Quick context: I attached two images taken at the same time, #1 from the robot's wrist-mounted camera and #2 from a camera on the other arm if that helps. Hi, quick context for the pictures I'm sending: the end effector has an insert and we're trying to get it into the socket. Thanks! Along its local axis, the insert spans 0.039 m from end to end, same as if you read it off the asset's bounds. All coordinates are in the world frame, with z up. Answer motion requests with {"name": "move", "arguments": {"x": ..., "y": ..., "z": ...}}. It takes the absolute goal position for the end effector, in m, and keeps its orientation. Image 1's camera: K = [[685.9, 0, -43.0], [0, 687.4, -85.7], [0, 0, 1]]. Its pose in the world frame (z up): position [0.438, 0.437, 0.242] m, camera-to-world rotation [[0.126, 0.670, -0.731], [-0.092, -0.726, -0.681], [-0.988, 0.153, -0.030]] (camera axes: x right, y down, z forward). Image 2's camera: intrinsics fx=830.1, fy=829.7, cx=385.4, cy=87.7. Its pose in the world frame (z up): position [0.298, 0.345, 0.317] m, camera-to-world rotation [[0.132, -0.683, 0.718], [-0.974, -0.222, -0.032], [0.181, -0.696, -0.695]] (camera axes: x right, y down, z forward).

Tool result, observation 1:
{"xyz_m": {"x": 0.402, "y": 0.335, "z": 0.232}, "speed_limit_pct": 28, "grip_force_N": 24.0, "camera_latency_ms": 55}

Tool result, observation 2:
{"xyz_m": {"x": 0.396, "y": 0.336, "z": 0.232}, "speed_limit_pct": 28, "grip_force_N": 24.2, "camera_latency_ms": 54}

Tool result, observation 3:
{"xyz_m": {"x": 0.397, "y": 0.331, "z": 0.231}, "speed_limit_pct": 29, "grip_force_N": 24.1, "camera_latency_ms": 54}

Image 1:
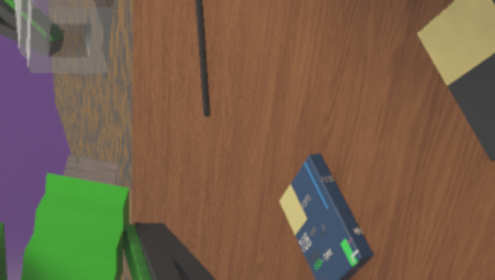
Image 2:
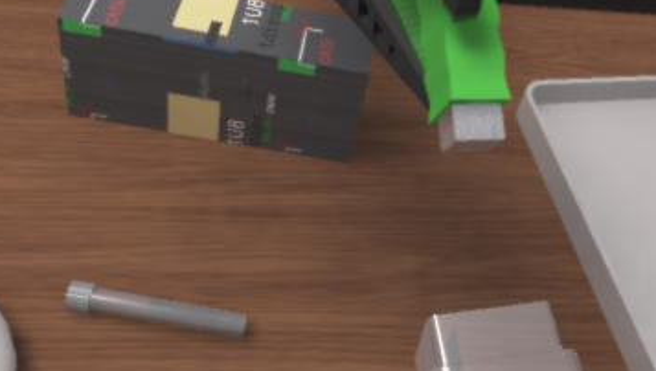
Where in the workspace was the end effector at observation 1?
{"x": 0.402, "y": 0.335, "z": 0.232}

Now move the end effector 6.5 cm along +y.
{"name": "move", "arguments": {"x": 0.397, "y": 0.396, "z": 0.231}}
